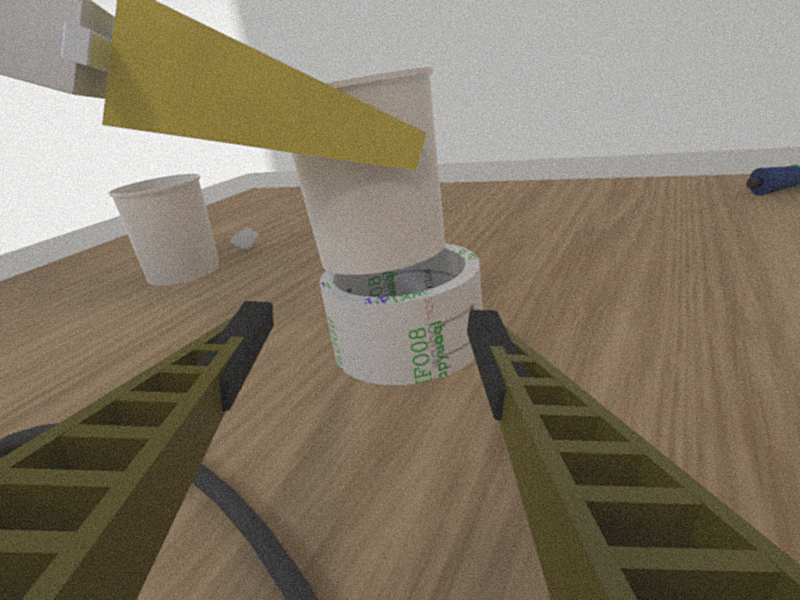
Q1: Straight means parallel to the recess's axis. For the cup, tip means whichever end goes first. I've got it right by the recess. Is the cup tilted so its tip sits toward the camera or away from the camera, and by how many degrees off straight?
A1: Tip toward the camera, 3°

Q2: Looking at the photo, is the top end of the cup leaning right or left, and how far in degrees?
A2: Left, 2°

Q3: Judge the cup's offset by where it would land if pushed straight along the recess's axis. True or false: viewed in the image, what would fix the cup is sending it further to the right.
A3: True

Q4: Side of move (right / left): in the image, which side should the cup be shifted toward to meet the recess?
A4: Right

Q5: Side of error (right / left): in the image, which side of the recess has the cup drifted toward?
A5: Left

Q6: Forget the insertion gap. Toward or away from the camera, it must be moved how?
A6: Away from the camera

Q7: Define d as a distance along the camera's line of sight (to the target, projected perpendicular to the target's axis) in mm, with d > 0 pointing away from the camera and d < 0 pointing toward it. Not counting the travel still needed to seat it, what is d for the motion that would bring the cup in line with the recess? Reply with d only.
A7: 5

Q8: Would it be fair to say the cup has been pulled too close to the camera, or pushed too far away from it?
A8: pulled
